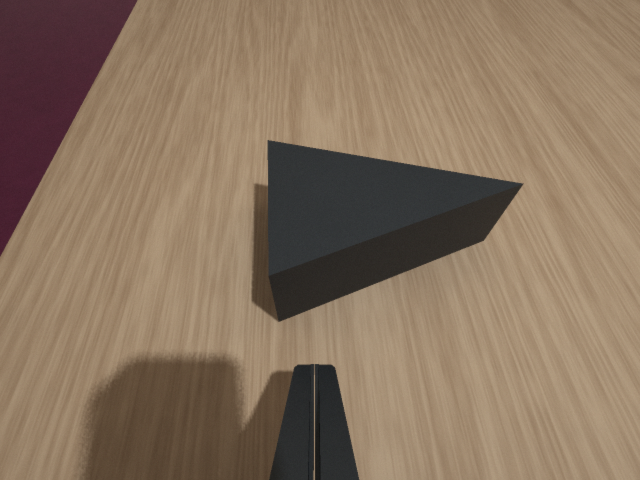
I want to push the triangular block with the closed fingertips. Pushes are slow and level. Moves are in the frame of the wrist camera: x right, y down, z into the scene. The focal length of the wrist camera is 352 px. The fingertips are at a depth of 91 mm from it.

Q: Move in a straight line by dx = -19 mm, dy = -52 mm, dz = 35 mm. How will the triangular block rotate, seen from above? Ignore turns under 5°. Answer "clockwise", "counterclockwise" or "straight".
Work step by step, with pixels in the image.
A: The push goes from [314, 370] to [264, 189].
In the image, it goes mostly up.
The center of mass is at [351, 224]. Projected to the push's height, it's at [354, 205].
The push's line passes left of the center of mass.
Pushing up, left of the center of mass, turns it clockwise.
Answer: clockwise

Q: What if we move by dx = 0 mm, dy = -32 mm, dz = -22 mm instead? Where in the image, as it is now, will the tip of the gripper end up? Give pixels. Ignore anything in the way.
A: [312, 250]
